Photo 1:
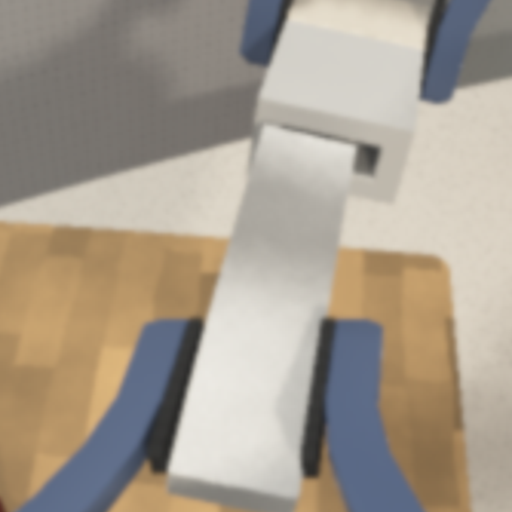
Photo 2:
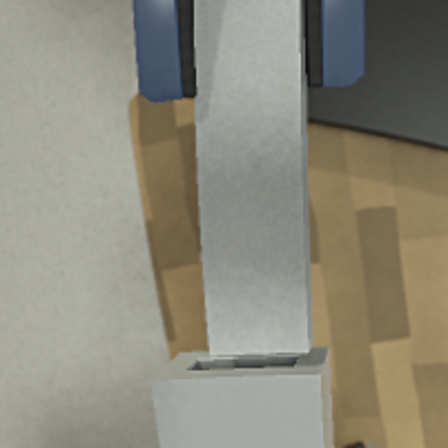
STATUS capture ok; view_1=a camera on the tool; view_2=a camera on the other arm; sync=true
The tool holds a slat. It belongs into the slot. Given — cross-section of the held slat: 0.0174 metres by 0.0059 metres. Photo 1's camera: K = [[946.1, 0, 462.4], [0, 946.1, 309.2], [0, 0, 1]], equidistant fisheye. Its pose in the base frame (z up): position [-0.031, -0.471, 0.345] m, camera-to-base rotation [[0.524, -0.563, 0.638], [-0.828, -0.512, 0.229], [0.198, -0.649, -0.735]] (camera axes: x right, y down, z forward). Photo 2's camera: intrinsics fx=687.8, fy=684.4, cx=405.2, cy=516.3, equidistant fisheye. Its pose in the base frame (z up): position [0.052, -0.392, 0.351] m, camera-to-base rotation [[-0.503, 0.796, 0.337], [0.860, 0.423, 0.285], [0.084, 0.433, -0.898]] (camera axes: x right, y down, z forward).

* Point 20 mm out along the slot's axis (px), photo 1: (313, 220)

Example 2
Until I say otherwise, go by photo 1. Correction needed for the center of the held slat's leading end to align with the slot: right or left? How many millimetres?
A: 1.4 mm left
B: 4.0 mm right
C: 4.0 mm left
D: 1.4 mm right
B

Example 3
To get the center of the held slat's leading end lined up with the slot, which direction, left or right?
Right
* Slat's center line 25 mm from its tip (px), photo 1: (285, 238)
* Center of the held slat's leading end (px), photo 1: (307, 146)
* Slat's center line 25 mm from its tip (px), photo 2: (254, 208)
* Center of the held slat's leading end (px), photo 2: (262, 350)

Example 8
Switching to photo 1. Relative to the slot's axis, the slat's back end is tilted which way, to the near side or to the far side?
Far side

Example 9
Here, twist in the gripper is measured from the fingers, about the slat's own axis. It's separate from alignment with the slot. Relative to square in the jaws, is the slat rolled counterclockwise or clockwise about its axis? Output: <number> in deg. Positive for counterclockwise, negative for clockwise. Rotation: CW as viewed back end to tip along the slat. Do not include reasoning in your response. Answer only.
-16
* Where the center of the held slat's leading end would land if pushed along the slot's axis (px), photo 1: (309, 138)

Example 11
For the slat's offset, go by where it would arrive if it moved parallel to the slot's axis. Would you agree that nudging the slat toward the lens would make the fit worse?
Yes

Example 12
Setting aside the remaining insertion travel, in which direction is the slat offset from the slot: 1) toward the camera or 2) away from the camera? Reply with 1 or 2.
1
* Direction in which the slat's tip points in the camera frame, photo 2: [0.00, 0.89, 0.45]
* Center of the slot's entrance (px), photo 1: (328, 153)
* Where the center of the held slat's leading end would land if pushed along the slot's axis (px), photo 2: (263, 364)
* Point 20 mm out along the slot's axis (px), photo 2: (235, 252)
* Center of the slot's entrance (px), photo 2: (243, 362)

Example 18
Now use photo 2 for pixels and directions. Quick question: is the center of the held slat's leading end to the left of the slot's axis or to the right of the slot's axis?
Right

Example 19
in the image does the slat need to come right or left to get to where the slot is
left
